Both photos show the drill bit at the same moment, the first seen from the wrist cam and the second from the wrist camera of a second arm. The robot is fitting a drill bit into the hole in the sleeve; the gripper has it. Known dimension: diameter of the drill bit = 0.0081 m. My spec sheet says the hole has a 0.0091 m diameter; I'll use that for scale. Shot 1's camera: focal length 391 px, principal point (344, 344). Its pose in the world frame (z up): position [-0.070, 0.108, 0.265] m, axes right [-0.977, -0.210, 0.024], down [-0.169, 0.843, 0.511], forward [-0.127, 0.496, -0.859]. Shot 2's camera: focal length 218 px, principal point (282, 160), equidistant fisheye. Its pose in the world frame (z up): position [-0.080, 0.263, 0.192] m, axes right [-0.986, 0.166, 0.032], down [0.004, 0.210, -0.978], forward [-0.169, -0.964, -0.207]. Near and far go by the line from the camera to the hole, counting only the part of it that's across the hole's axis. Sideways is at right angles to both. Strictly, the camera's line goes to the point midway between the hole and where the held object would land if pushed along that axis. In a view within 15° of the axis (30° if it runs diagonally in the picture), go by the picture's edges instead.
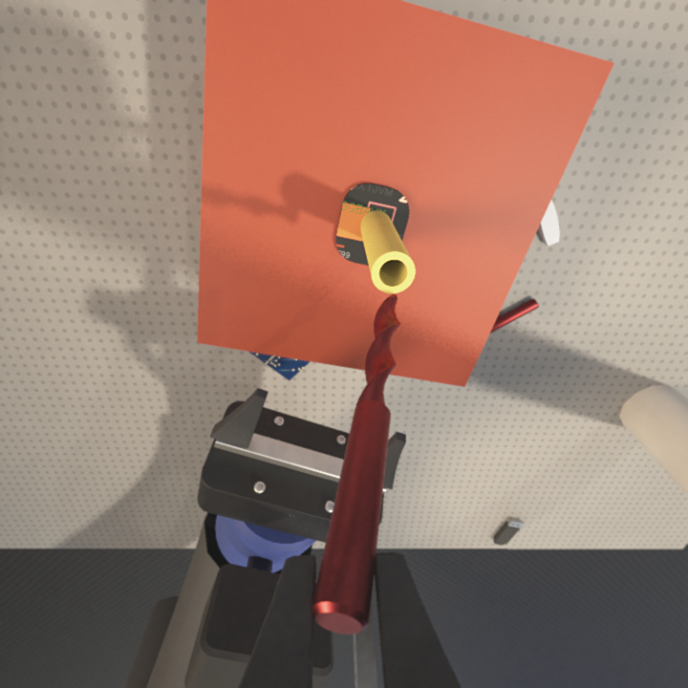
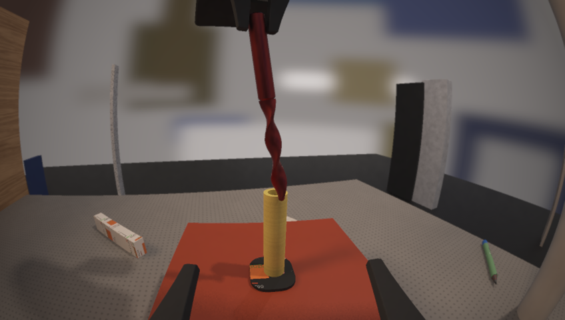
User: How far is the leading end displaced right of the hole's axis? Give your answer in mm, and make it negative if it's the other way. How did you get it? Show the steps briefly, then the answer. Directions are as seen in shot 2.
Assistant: Leading end at (281, 197), hole at (275, 192)
Gap along the axis ≈ 0.9 mm
Pushed straight in, it lands at (281, 198)
Its miss has a component of 6.1 px right
Scale that way ≈ 1.82 px/mm
Offset = 6.1 / 1.82 = 3.4 mm
So: 3.4
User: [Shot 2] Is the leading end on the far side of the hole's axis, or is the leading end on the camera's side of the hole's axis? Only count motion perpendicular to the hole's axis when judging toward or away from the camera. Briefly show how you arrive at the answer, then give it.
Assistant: Shot 2: leading end at (281, 197), hole at (275, 192)
Shot 1: leading end at (390, 304), hole at (393, 273)
Let g be the gap along the axis, d the offset away from shot 2's camera, and s the offset to the right in shot 2
s ≈ 3.3 mm
In shot 2 it looks -2.6 mm out along the axis: 0.94 g + 0.35 d = -2.6
In shot 1 it looks 9.0 mm out along the axis: 0.38 g - 0.67 d + 0.64 s = 9.0
Solving: g = 0.9 mm, d = -9.8 mm
So: Camera's side
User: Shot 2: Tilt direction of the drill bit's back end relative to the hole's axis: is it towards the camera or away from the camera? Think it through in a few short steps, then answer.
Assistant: If it were straight, the drill bit would be seen about 68° from end-on
It's seen about 61° from end-on
Its back end leans 68 - 61 = 7° towards the camera, so its leading end points away from the camera
So: Towards
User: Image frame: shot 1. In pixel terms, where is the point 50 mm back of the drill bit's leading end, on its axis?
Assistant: (373, 409)
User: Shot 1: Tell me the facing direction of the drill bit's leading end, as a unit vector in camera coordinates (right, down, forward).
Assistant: [0.17, -0.55, 0.81]
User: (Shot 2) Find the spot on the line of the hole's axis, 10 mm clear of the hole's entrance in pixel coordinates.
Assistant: (276, 175)
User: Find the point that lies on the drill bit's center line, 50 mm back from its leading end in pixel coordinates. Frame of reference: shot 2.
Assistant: (267, 100)
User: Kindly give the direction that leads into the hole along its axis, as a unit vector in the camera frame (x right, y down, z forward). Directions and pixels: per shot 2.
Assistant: [-0.03, 0.98, 0.21]
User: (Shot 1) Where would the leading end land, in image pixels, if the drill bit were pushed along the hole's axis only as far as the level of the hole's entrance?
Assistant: (389, 302)
